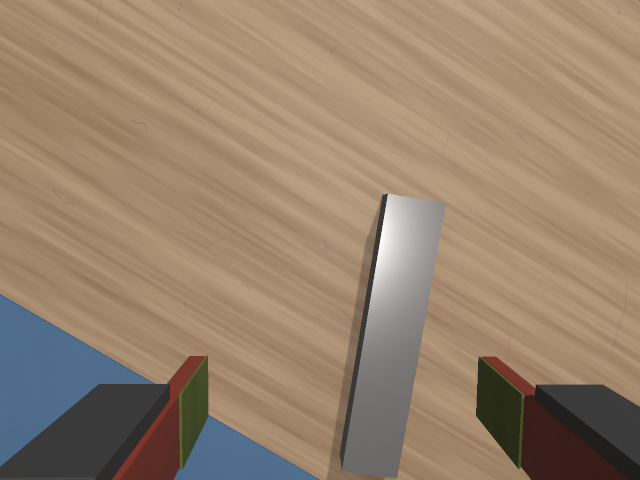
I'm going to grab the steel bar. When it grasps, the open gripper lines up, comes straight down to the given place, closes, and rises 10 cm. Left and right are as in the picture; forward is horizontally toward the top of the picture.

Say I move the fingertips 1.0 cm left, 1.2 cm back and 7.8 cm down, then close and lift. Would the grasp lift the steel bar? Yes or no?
No

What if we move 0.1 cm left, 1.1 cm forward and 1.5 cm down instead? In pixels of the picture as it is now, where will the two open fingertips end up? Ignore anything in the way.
(216, 330) and (456, 331)

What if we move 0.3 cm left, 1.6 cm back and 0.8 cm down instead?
(206, 426) and (454, 426)

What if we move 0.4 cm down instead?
(211, 380) and (471, 380)

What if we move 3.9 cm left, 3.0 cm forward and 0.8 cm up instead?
(42, 283) and (342, 285)
